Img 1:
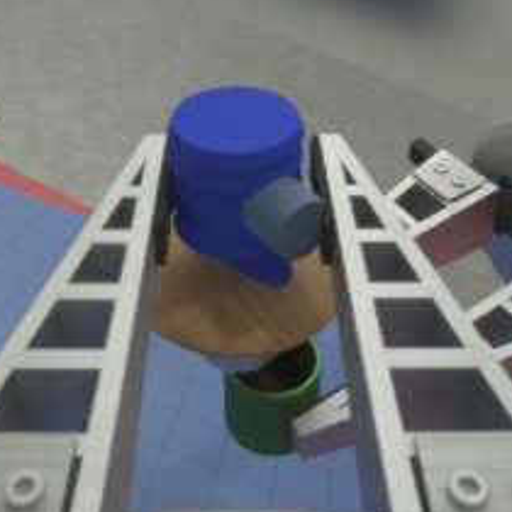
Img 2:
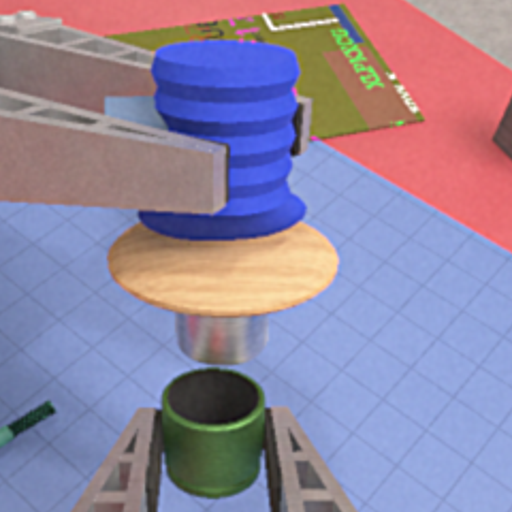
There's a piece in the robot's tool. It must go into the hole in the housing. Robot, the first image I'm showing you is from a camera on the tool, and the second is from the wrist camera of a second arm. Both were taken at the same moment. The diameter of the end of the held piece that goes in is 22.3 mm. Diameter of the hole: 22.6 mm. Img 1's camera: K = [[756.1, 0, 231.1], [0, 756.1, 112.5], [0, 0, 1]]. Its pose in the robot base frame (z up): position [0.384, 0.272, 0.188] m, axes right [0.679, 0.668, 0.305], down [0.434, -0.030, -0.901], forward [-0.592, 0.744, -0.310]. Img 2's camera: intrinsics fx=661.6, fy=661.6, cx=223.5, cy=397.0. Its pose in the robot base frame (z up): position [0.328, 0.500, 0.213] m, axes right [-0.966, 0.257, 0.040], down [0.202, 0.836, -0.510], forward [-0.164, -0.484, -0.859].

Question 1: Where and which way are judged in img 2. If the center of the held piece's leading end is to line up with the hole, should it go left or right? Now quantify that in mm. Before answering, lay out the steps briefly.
Tip at (221, 341), hole at (213, 395)
Gap along the axis ≈ 10.0 mm
Pushed straight in, it lands at (221, 374)
Its miss has a component of 7.5 px right
Scale that way ≈ 4.02 px/mm
Offset = 7.5 / 4.02 = 1.9 mm
Answer: Left, 1.9 mm
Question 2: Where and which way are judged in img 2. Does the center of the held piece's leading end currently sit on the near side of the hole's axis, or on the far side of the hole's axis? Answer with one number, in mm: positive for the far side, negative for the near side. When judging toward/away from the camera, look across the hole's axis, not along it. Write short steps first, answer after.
Img 2: tip at (221, 341), hole at (213, 395)
Img 1: tip at (238, 337), hole at (272, 356)
Let g be the gap along the axis, d the offset away from img 2's camera, and s the offset to the right in img 2
s ≈ 1.9 mm
In img 2 it looks 13.3 mm out along the axis: 0.8 g + 0.6 d = 13.3
In img 1 it looks 4.3 mm out along the axis: 0.66 g - 0.4 d + 0.64 s = 4.3
Solving: g = 10.0 mm, d = 8.8 mm
Answer: 8.8
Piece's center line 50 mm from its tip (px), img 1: (236, 171)
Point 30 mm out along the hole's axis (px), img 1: (274, 268)
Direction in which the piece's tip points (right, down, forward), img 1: [0.01, 0.86, 0.52]
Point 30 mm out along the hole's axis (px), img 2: (213, 284)
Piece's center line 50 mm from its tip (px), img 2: (224, 128)
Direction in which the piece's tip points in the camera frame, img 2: [-0.01, 0.80, 0.61]
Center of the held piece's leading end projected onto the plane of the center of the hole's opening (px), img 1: (238, 365)
